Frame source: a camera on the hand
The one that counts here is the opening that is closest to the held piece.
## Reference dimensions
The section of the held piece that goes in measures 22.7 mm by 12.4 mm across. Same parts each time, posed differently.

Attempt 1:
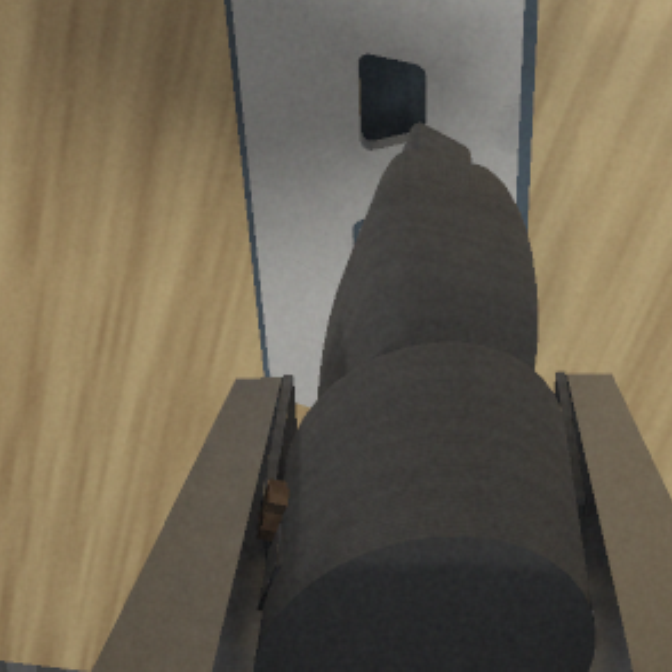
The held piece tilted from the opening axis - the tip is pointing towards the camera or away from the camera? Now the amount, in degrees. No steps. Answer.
0.0 degrees

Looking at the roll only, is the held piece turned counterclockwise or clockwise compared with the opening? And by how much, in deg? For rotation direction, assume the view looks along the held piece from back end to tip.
18.8 degrees clockwise

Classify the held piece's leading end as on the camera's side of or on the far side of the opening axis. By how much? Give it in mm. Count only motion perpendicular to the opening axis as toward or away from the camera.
0.6 mm to the camera's side

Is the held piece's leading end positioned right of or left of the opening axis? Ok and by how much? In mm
7.2 mm right

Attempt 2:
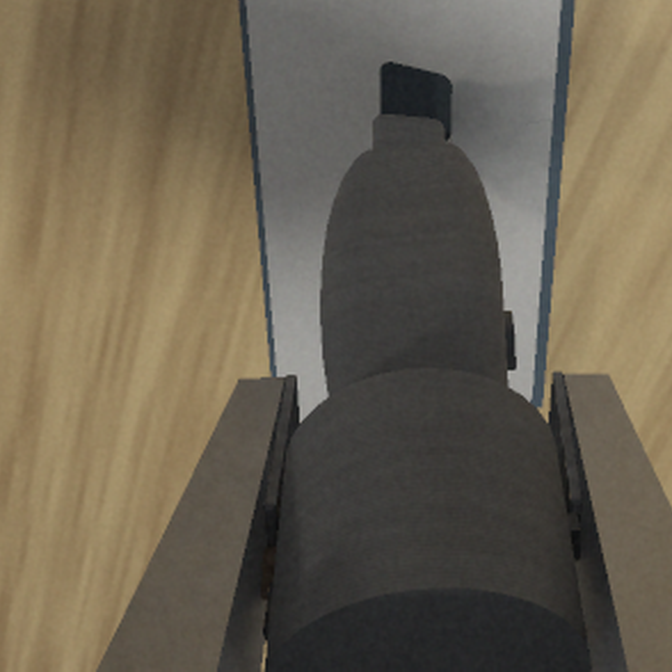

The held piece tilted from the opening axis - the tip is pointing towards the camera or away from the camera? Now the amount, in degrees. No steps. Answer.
6.3 degrees towards

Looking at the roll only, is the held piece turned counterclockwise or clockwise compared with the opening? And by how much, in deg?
4.8 degrees counterclockwise

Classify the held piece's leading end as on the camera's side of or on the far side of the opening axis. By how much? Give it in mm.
0.1 mm to the far side

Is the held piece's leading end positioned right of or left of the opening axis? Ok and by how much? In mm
0.0 mm

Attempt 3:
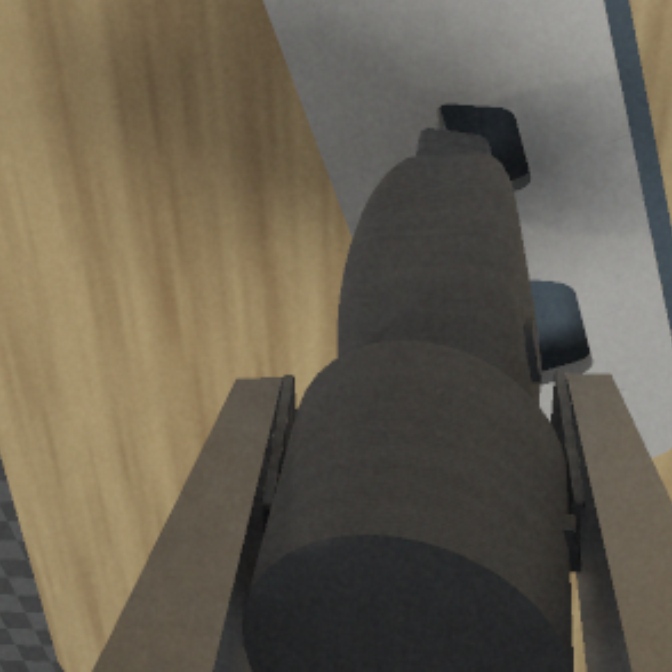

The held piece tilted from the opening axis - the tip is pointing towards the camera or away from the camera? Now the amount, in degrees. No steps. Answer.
1.3 degrees away

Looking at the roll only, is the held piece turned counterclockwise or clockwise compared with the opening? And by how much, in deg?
4.2 degrees clockwise

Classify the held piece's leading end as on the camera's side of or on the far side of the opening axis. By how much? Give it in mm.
2.9 mm to the far side

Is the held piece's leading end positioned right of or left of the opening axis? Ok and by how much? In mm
4.2 mm left

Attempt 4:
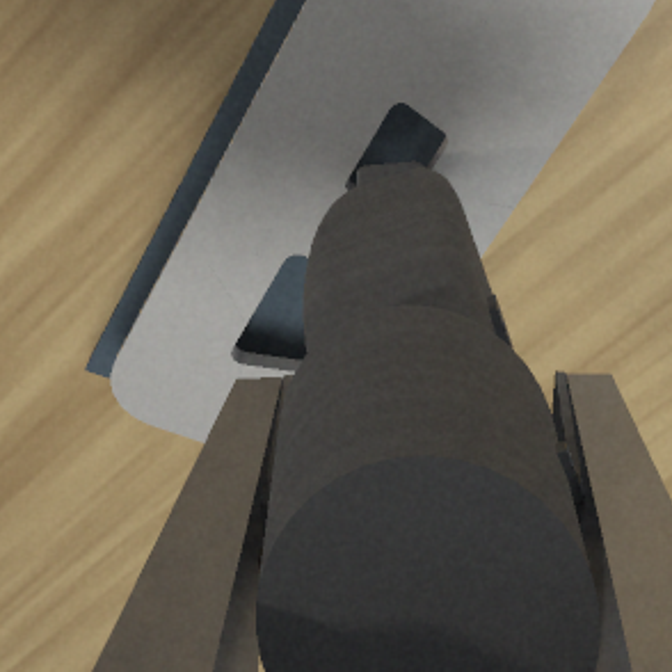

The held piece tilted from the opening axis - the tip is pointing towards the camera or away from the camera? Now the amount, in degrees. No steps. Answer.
8.6 degrees away

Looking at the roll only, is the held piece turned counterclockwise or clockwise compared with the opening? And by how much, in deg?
44.5 degrees counterclockwise

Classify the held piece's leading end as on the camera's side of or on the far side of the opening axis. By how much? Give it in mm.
1.4 mm to the far side

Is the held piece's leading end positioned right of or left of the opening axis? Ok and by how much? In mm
1.6 mm right
